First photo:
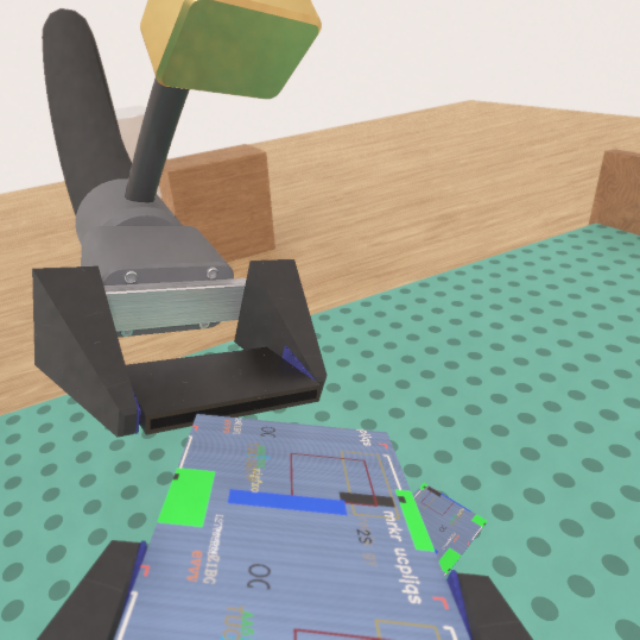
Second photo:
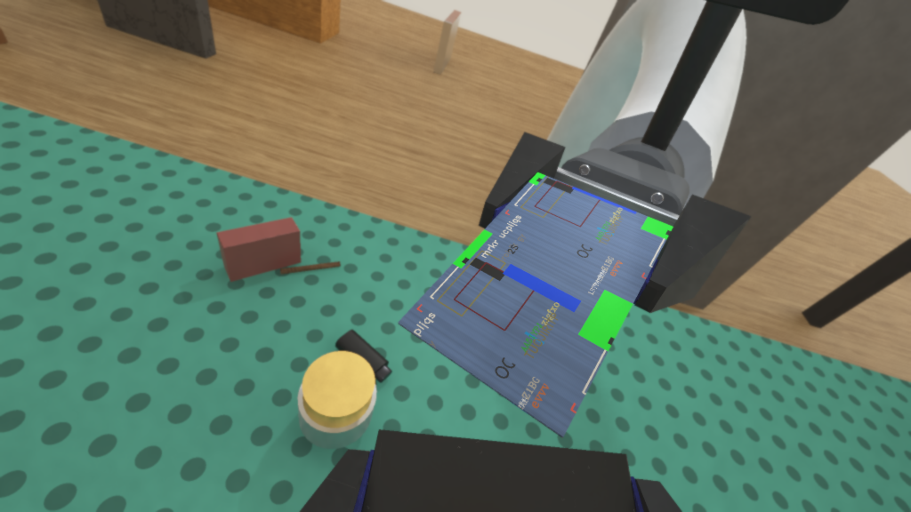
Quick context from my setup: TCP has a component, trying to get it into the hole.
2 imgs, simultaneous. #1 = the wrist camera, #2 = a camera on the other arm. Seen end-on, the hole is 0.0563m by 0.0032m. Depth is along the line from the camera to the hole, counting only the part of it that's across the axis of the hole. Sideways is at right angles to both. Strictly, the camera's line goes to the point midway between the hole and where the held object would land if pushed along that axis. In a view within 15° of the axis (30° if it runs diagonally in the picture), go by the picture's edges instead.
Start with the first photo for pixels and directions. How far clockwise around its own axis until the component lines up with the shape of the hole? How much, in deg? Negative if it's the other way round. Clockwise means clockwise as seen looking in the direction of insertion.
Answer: -1

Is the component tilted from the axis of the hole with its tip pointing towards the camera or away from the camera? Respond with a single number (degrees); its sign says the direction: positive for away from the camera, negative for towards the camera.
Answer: +24

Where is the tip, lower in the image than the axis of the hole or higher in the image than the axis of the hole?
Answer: Higher

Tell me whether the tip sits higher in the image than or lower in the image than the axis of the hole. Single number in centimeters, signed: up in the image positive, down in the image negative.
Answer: +0.67

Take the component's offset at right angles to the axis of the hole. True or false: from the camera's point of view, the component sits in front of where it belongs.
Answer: False

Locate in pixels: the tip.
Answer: [291, 424]

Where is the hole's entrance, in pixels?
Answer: [240, 407]

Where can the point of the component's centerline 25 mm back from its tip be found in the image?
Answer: [292, 474]

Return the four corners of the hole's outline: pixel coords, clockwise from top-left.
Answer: [150, 419], [317, 389], [316, 398], [150, 429]

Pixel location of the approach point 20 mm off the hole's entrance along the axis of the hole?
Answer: [273, 440]

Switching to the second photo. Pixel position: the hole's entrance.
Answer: [498, 444]

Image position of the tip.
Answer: [471, 374]

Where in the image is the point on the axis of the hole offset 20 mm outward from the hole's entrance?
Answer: [500, 367]

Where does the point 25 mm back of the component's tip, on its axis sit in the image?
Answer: [518, 309]

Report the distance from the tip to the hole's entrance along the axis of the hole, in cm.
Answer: 1.65

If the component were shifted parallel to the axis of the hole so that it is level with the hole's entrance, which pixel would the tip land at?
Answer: [467, 439]

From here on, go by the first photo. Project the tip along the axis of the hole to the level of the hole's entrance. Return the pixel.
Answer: [263, 399]
